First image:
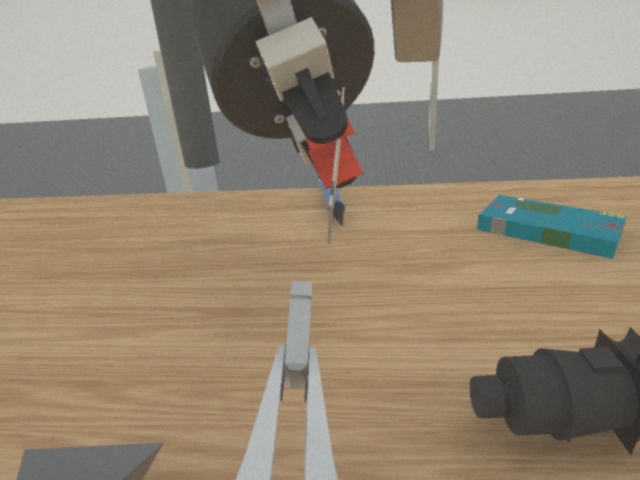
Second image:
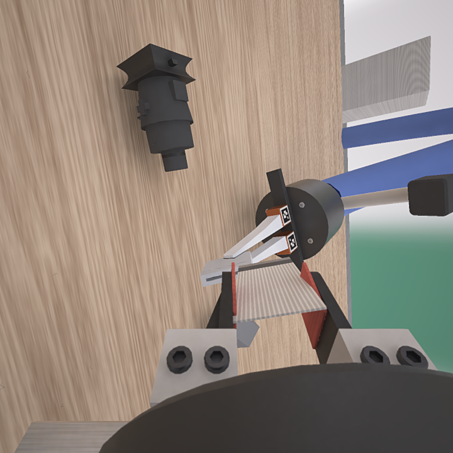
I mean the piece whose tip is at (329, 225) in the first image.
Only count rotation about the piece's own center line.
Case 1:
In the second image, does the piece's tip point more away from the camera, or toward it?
Away
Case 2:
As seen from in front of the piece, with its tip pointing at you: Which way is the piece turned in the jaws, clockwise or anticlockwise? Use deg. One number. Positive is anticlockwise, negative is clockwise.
-12
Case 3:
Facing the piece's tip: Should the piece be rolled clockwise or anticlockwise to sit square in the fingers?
Anticlockwise
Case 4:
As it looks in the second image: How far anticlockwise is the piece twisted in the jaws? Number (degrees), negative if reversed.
12
